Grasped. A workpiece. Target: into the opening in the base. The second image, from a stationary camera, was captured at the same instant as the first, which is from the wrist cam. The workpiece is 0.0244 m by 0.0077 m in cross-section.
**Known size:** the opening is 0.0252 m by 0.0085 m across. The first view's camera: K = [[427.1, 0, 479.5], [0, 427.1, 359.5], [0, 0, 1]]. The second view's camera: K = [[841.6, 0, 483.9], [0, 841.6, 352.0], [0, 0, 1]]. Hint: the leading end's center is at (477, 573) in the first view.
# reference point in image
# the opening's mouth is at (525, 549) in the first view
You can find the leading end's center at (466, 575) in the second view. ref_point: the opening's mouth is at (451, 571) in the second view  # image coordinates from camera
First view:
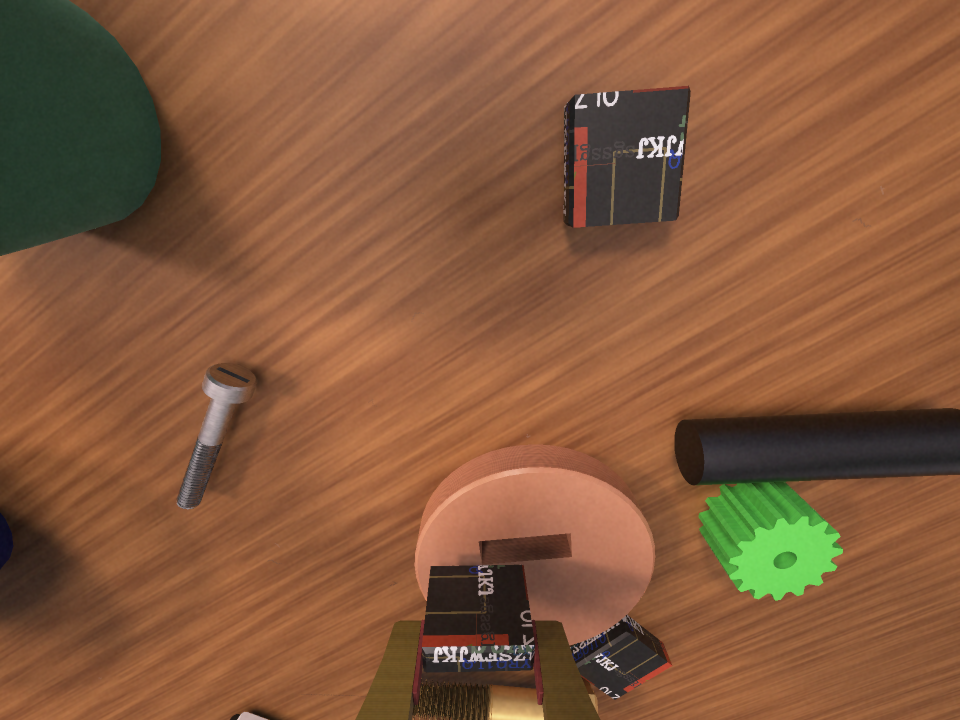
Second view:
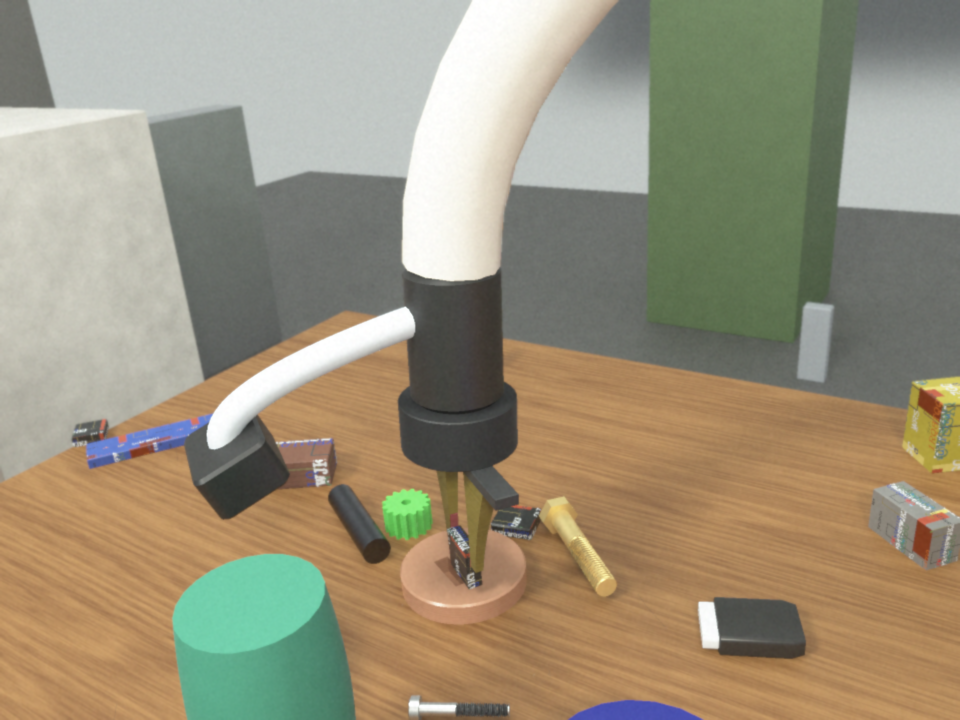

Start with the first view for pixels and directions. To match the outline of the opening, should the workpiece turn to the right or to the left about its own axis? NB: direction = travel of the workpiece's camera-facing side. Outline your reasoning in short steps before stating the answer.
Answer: Across its leading end, its midline runs from (434, 574) to (519, 573)
Matched to the opening, that would run from (435, 578) to (519, 569)
So it's rolled about 7° to the right
So: left
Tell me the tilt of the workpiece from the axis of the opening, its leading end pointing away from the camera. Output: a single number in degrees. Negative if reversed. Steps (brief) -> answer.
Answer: Leading end at (477, 573)
20 mm back along its center line: (478, 647)
If it were straight, that would be at (476, 647)
The difference has a component of 0.2 px nearer to the camera
At about 3.08 px/mm, that's 0.2 / 3.08 = 0.1 mm
Its rear end leans asin(0.1 / 20) = 0° that way
So: 0
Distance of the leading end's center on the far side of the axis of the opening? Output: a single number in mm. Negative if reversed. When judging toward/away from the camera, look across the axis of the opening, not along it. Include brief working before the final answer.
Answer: The first view: leading end at (477, 573), opening at (525, 549)
The second view: leading end at (466, 575), opening at (451, 571)
Let g be the gap along the axis, d the offset away from the first view's camera, and s the offset to the right in the first view
s ≈ -13.5 mm
In the first view it looks 4.8 mm out along the axis: 0.71 g + 0.7 d + 0.05 s = 4.8
In the second view it looks 7.5 mm across the axis (right is positive): 0.93 d - 0.37 s = 7.5
Solving: g = 5.1 mm, d = 2.7 mm
So: 2.7
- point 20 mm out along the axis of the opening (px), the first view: (533, 616)
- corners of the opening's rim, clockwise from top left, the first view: (478, 541), (570, 533), (572, 557), (482, 564)
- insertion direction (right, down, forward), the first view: [0.00, -0.36, 0.93]
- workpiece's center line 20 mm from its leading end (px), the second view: (463, 543)
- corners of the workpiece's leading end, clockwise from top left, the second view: (453, 565), (463, 562), (480, 585), (469, 589)
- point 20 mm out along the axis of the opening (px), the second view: (448, 540)
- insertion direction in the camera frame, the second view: [0.07, 0.92, 0.39]
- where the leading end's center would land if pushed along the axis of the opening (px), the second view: (467, 583)
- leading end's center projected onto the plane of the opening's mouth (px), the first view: (477, 558)
